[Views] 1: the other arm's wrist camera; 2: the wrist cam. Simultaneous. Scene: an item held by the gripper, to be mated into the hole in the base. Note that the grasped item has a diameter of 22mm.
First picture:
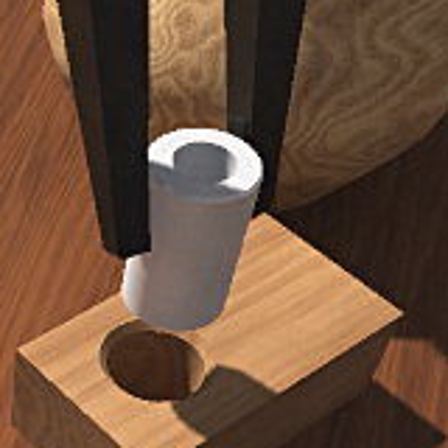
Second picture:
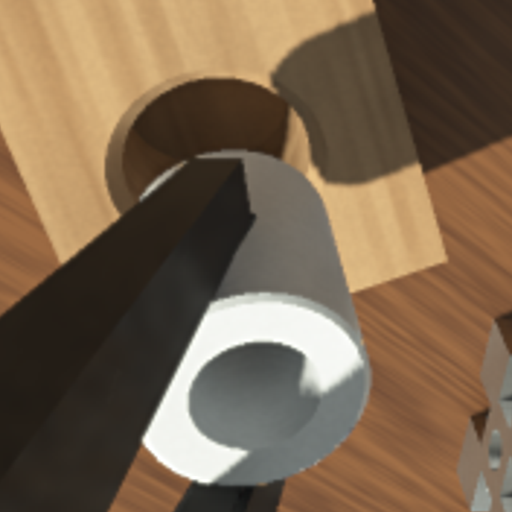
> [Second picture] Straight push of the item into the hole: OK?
Yes. It's lined up and straight, so push it straight in.
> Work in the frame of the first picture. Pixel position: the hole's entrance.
(157, 359)
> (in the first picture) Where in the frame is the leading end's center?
(173, 294)
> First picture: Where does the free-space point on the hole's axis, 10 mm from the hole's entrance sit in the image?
(165, 326)
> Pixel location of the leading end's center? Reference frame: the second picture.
(230, 237)
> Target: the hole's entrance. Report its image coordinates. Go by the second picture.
(219, 166)
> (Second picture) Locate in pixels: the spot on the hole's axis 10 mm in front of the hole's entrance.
(225, 202)
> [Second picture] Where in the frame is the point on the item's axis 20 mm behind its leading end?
(245, 330)
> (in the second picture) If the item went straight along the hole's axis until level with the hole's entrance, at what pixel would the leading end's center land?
(219, 164)
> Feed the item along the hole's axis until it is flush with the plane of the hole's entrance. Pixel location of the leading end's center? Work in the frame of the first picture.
(158, 359)
